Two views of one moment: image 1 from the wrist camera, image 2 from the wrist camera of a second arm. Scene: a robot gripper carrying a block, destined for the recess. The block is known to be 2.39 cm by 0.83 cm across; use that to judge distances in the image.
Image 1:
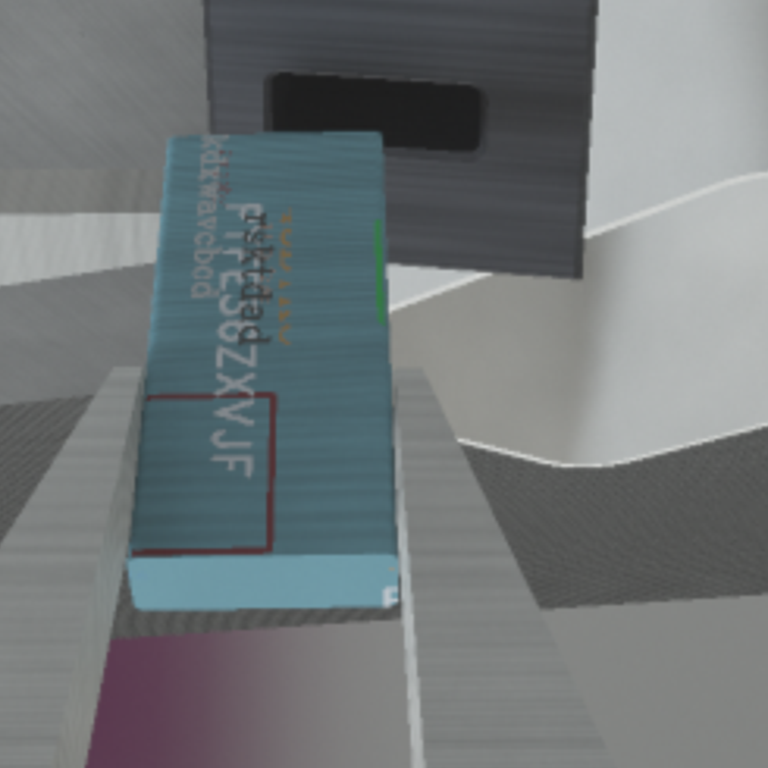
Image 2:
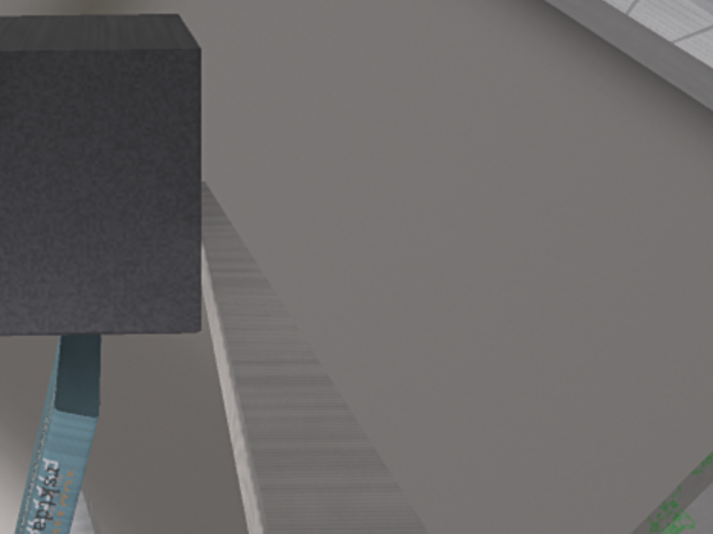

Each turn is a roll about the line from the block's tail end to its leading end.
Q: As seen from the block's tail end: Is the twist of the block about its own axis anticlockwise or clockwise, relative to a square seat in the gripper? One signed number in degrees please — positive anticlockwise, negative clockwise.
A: 2
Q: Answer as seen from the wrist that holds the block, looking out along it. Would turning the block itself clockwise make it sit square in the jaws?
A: Yes
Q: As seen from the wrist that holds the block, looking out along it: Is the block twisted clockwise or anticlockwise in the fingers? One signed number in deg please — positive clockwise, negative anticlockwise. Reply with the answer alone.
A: -2
